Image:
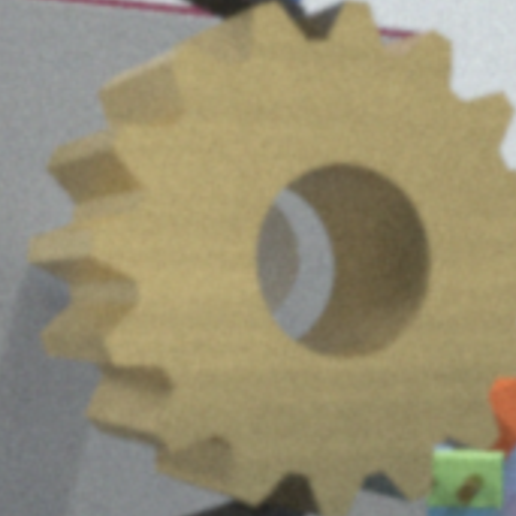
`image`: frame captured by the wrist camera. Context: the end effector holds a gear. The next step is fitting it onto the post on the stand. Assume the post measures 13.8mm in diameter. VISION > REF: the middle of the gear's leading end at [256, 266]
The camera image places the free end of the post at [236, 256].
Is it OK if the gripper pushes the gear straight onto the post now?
Yes. It's lined up and straight, so push it straight on.
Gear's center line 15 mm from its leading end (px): [321, 262]
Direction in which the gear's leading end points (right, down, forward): [-0.49, -0.06, 0.87]

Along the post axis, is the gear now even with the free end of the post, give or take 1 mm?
No
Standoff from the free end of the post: 3 mm
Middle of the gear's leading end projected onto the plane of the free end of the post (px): [243, 267]
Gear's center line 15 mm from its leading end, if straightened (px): [321, 263]
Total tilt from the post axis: 0 degrees
